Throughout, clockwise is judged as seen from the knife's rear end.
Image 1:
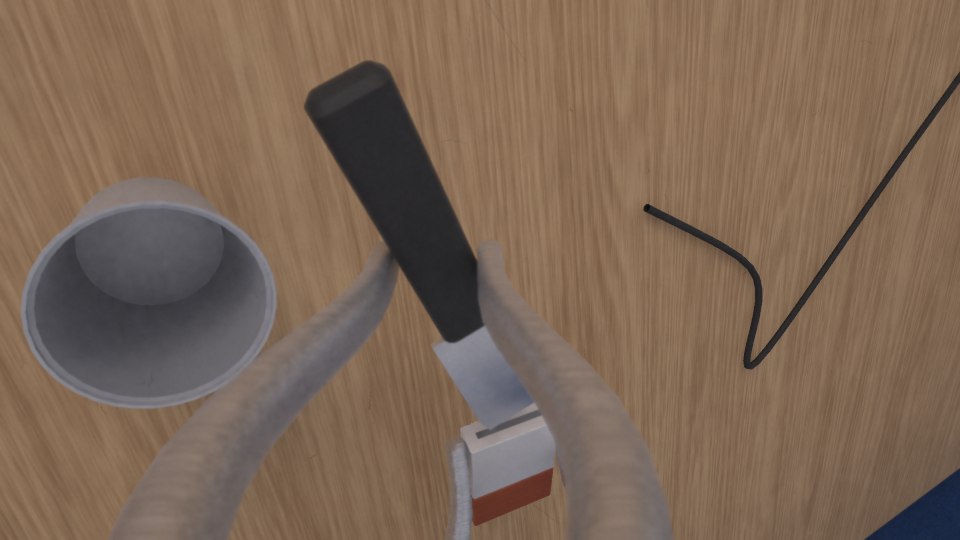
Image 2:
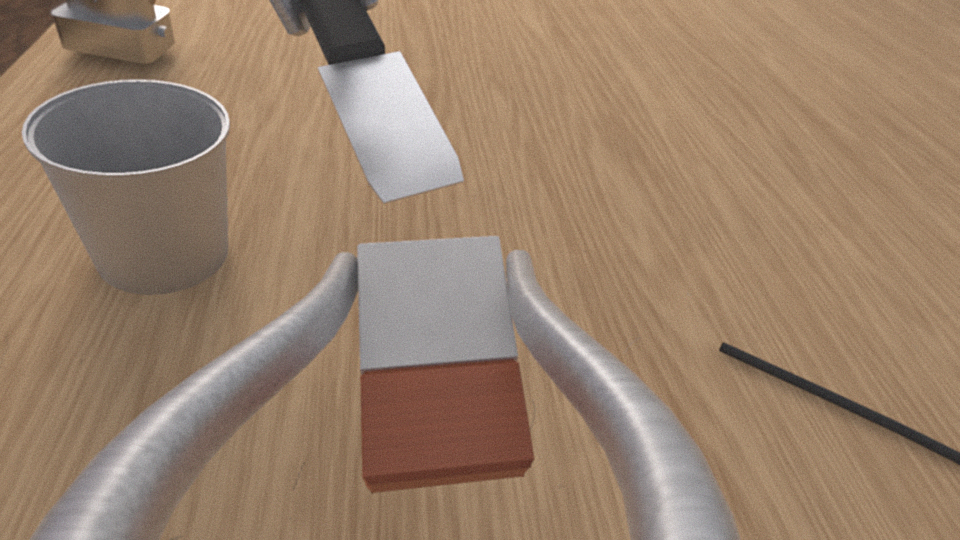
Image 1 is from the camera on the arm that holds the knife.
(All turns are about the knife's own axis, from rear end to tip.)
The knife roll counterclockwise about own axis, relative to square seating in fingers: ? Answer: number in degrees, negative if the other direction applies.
26

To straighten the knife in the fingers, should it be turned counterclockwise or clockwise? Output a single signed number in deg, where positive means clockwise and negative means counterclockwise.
26
